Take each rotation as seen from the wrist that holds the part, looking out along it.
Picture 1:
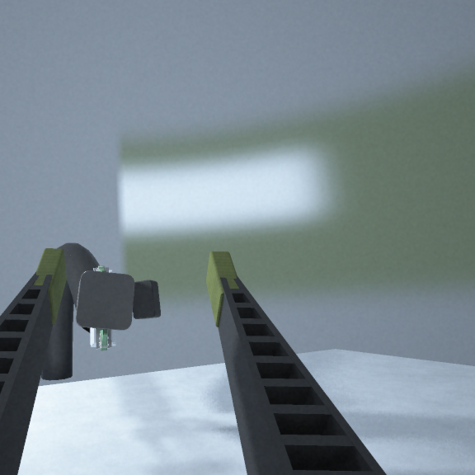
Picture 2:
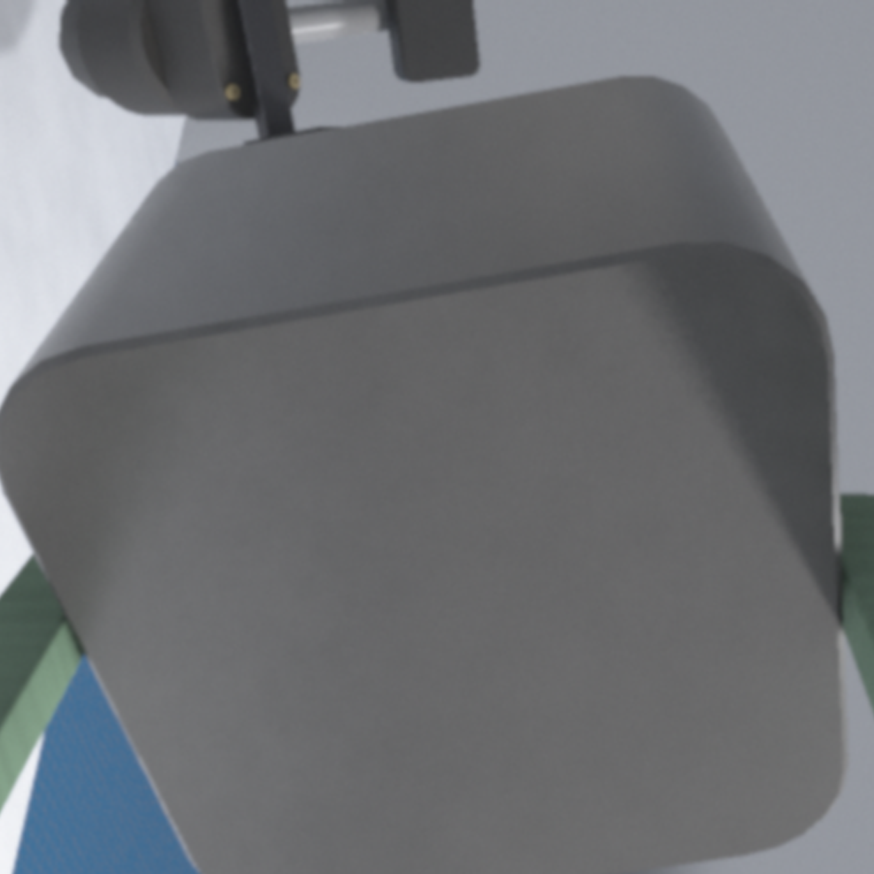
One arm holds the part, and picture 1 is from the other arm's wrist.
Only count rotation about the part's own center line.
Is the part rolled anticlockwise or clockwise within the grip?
anticlockwise
